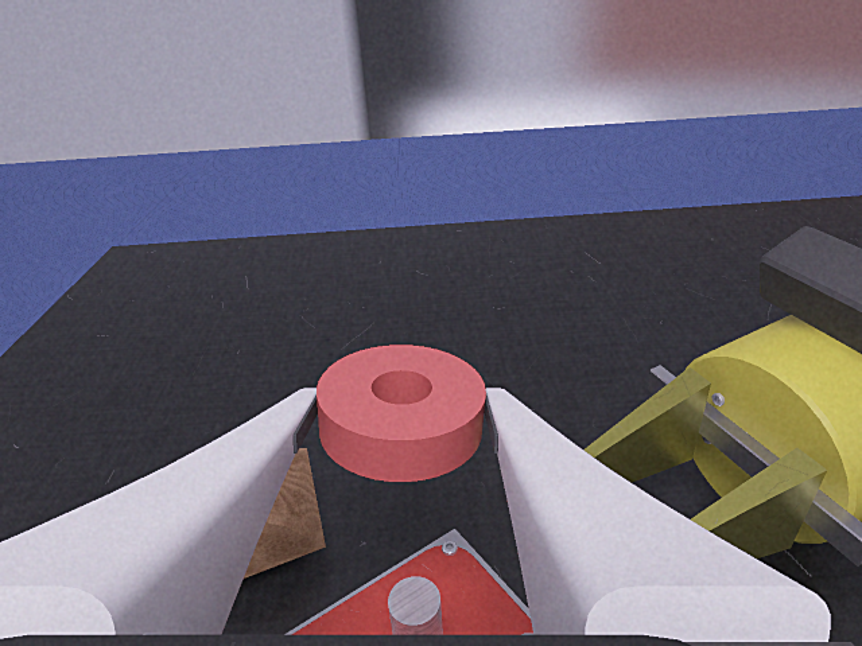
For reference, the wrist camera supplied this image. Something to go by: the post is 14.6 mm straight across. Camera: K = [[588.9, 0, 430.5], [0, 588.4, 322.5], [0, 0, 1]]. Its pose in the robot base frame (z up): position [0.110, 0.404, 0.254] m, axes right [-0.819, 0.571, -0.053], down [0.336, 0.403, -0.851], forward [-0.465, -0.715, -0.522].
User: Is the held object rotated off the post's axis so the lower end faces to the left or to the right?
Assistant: left

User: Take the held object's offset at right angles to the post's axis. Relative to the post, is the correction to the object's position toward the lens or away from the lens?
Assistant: Toward the lens

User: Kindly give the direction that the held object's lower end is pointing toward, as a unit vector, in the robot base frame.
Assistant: [0.11, 0.01, -0.99]

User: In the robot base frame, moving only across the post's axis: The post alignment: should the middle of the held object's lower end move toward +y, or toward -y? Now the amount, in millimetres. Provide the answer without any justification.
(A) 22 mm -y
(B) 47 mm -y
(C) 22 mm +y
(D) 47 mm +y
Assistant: C

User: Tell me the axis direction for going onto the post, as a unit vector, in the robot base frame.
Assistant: [0.00, 0.00, -1.00]

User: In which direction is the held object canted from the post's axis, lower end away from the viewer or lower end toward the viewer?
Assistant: toward

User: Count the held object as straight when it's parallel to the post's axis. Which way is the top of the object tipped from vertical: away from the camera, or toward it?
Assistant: away

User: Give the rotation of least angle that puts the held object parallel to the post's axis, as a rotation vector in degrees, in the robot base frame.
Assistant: [0, 6, 0]

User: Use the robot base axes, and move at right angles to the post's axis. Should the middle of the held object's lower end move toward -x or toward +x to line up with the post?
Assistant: +x

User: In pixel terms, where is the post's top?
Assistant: (414, 600)

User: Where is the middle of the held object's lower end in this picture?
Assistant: (401, 426)

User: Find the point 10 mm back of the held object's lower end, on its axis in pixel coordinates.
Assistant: (401, 396)

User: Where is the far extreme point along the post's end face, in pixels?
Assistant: (411, 576)

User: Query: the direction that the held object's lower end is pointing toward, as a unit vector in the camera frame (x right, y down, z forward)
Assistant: [-0.03, 0.89, 0.46]

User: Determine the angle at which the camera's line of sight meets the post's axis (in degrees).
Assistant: 33.6°

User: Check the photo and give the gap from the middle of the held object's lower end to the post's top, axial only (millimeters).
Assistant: 41 mm

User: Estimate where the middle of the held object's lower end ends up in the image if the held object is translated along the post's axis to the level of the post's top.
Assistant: (411, 523)

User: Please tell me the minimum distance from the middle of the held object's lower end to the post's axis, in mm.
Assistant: 26 mm
